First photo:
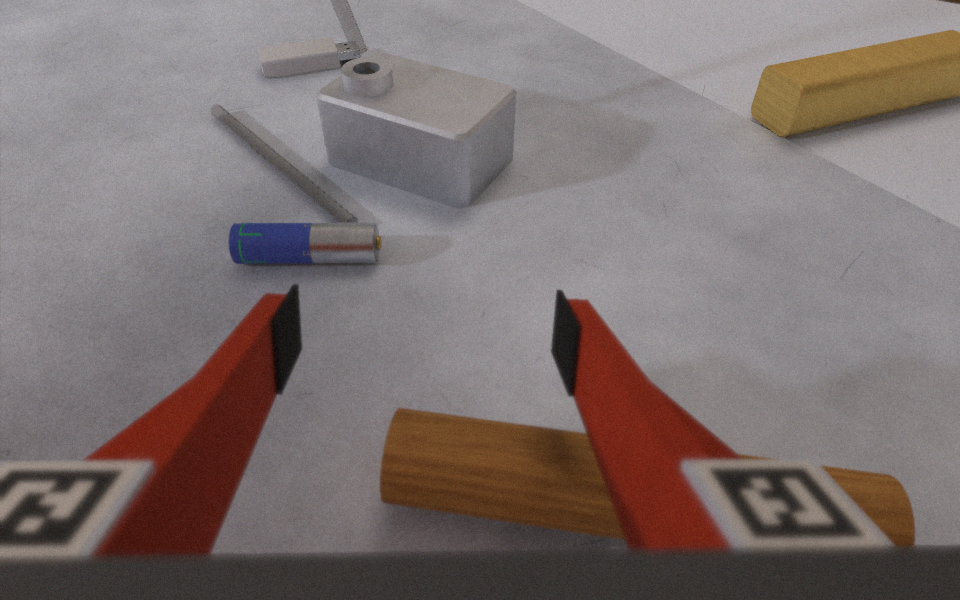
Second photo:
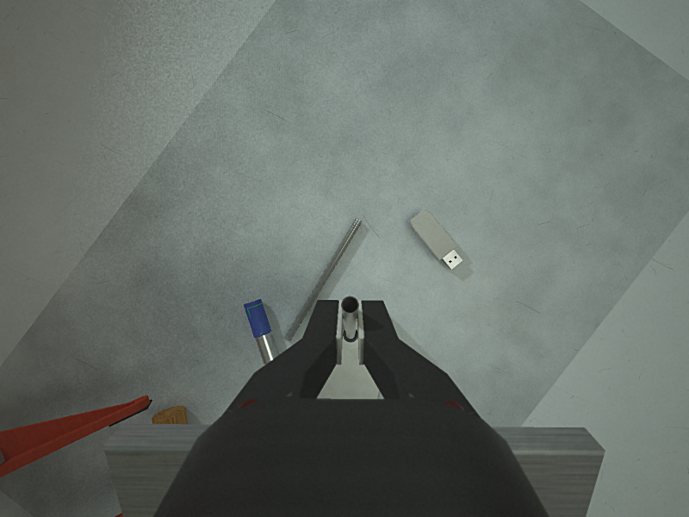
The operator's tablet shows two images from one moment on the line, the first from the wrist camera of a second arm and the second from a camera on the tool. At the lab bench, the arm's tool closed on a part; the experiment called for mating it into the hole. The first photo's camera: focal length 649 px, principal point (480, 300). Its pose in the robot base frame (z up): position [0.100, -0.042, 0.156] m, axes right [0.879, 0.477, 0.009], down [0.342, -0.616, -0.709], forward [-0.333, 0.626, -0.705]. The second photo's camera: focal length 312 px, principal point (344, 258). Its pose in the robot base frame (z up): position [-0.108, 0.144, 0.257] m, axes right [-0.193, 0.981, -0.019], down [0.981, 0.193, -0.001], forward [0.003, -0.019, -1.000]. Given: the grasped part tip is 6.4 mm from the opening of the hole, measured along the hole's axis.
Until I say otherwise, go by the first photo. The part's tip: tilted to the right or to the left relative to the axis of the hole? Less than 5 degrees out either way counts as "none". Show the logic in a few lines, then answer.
Tip at (360, 51)
10 mm back along its center line: (349, 26)
If it were straight, that would be at (357, 26)
The difference has a component of 7.5 px to the left
At about 2.67 px/mm, that's 7.5 / 2.67 = 2.8 mm
Its rear end leans asin(2.8 / 10) = 16° that way, so its tip points to the right
Final answer: Right

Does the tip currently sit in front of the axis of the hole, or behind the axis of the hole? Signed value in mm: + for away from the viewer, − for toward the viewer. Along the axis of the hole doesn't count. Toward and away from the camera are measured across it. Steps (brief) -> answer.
The first photo: tip at (360, 51), hole at (366, 68)
The second photo: tip at (350, 334), hole at (350, 334)
Let g be the gap along the axis, d the offset away from the first photo's camera, and s the offset to the right in the first photo
s ≈ -1.7 mm
In the first photo it looks 6.1 mm out along the axis: 0.91 g + 0.42 d = 6.1
In the second photo it looks -0.1 mm across the axis (right is positive): 0.89 d + 0.46 s = -0.1
Solving: g = 6.3 mm, d = 0.8 mm
Final answer: 0.8

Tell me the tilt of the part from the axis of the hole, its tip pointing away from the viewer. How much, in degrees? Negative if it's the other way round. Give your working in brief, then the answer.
Tip at (360, 51)
10 mm back along its center line: (349, 26)
If it were straight, that would be at (357, 26)
The difference has a component of 1.5 px away from the viewer
At about 1.06 px/mm, that's 1.5 / 1.06 = 1.4 mm
Its rear end leans asin(1.4 / 10) = 8° that way, so its tip points toward the viewer
Final answer: -8
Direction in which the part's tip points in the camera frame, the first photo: [0.29, 0.74, 0.60]
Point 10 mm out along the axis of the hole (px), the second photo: (350, 338)
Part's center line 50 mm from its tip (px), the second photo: (350, 326)
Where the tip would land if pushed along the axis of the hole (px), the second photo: (350, 332)
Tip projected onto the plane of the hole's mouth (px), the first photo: (362, 67)
